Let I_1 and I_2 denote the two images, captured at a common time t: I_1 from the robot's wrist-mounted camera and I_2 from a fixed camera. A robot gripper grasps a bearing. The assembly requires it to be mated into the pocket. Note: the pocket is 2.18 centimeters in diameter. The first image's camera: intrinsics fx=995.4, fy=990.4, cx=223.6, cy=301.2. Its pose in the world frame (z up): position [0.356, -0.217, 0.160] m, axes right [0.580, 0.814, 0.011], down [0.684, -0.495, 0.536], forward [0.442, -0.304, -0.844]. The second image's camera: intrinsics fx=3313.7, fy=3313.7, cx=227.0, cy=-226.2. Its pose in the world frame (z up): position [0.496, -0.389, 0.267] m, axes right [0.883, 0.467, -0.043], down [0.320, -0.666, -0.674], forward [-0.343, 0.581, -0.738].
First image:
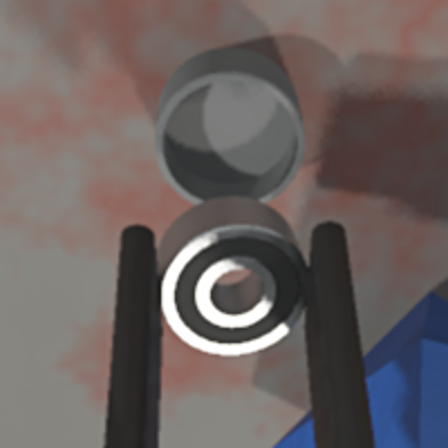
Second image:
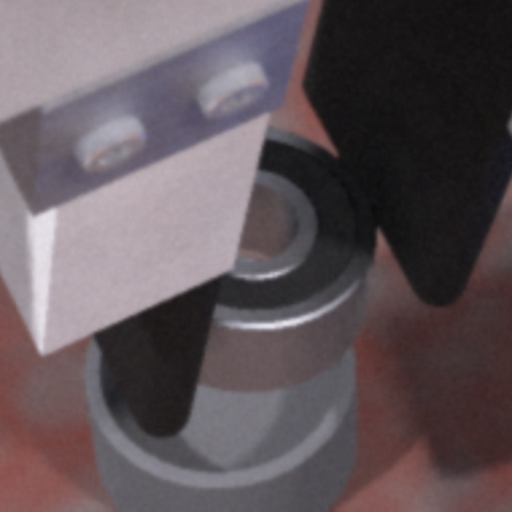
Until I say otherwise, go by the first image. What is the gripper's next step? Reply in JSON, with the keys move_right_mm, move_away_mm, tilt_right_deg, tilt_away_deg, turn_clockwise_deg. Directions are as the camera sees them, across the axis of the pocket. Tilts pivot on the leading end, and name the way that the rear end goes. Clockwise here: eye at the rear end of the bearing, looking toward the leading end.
{"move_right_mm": 0.9, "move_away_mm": -7.8, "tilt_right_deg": -7, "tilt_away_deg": 0, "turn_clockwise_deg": 0}
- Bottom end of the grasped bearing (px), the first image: (227, 261)
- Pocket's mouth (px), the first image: (229, 145)
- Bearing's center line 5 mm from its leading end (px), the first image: (232, 278)
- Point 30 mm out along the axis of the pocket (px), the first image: (233, 235)
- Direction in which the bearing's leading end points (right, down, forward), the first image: [-0.14, -0.53, 0.84]
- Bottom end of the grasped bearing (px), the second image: (242, 287)
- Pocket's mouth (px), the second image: (219, 366)
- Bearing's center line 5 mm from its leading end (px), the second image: (246, 251)
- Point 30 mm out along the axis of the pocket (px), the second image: (203, 170)
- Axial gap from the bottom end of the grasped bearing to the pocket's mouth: 23.4 mm
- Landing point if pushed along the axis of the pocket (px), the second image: (252, 436)
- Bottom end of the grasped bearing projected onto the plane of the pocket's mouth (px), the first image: (225, 190)
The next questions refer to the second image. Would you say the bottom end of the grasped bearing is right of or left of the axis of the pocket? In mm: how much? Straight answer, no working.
2.4 mm right
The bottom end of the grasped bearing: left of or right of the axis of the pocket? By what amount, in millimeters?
2.4 mm right
